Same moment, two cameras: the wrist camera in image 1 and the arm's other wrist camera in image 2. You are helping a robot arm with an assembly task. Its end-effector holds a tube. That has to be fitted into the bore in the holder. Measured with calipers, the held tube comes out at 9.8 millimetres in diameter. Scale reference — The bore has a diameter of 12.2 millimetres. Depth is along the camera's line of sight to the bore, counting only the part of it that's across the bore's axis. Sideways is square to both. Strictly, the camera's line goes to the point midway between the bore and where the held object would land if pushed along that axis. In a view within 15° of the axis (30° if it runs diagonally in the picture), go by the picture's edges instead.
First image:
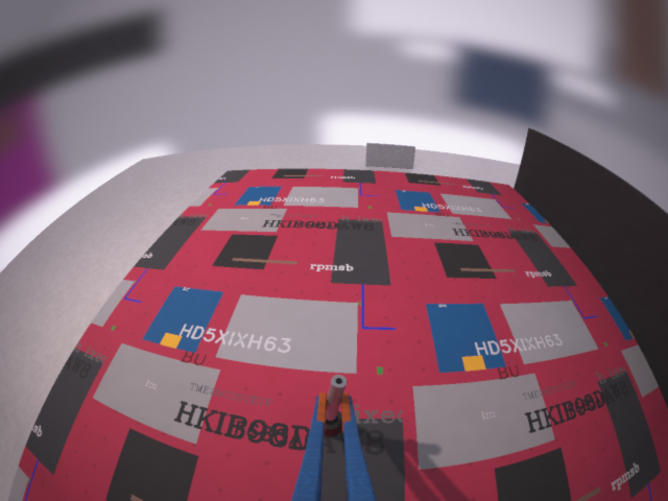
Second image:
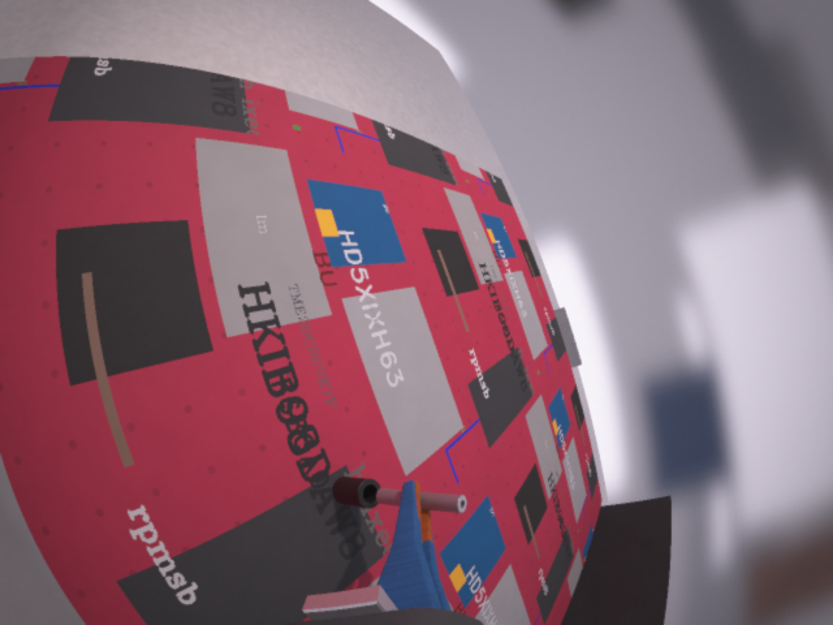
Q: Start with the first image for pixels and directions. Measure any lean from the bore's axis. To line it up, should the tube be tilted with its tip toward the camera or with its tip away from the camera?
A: Tilt it 5.1° with its tip away from the camera.
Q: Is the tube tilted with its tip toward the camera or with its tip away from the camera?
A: It's tilted 5.1° with its tip toward the camera.
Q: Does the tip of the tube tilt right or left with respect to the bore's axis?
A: Left
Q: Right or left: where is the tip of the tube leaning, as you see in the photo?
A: left
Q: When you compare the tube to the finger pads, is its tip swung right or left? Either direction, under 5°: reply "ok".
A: Left
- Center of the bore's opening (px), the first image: (330, 418)
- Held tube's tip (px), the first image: (330, 414)
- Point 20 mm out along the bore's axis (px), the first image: (330, 410)
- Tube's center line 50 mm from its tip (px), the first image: (338, 383)
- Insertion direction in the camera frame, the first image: [0.00, 0.80, 0.60]
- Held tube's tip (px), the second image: (381, 495)
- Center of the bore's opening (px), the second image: (370, 493)
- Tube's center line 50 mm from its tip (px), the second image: (457, 503)
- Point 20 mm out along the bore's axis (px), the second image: (393, 496)
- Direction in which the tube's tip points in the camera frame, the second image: [-0.83, 0.21, 0.52]
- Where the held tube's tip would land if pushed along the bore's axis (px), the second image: (369, 494)
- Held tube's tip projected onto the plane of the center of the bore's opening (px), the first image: (330, 418)
